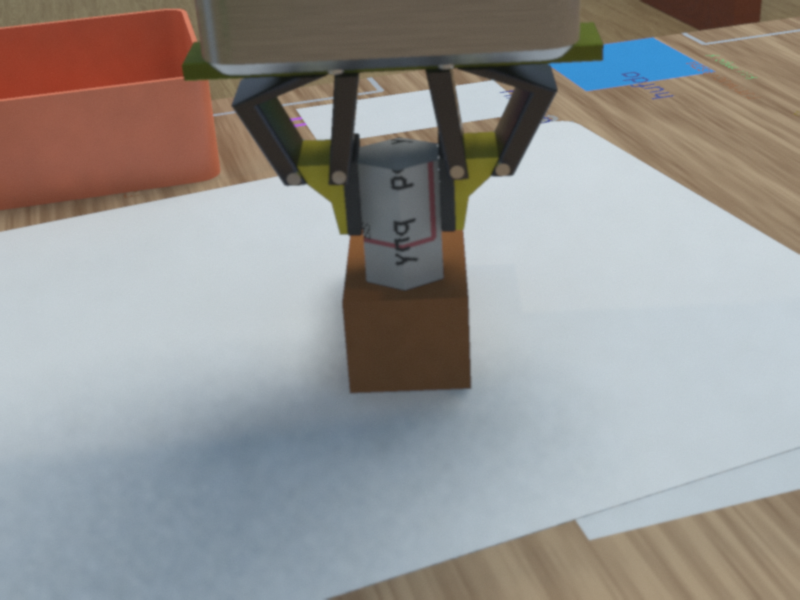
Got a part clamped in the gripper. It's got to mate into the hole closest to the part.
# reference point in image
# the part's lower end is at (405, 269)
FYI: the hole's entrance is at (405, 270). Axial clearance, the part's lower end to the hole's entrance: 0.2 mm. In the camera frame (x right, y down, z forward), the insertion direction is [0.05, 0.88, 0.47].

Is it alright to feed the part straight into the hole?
Yes. It's lined up and straight, so slide it straight in.
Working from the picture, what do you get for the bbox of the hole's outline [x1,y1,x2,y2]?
[366, 251, 443, 289]
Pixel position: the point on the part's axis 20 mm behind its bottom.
(402, 218)
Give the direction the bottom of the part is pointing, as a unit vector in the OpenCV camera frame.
[0.06, 0.88, 0.47]
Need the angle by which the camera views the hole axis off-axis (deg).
63
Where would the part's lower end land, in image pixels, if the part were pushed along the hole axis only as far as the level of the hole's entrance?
(405, 270)
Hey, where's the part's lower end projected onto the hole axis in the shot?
(405, 269)
